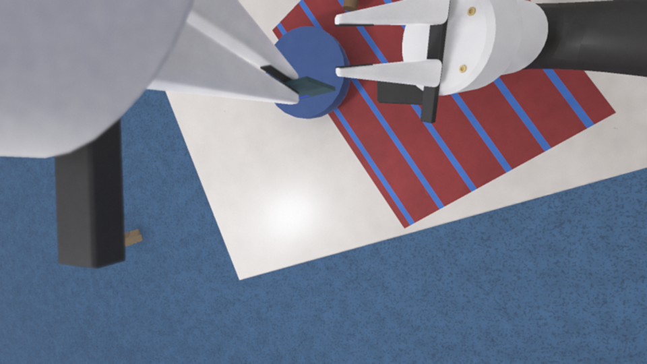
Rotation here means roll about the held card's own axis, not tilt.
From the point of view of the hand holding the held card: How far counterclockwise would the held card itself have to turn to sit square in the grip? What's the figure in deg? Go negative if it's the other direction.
-4
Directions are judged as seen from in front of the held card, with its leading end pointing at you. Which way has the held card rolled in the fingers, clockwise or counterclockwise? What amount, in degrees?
Clockwise, 4°
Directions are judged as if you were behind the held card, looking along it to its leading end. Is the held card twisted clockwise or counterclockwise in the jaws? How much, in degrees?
Counterclockwise, 4°
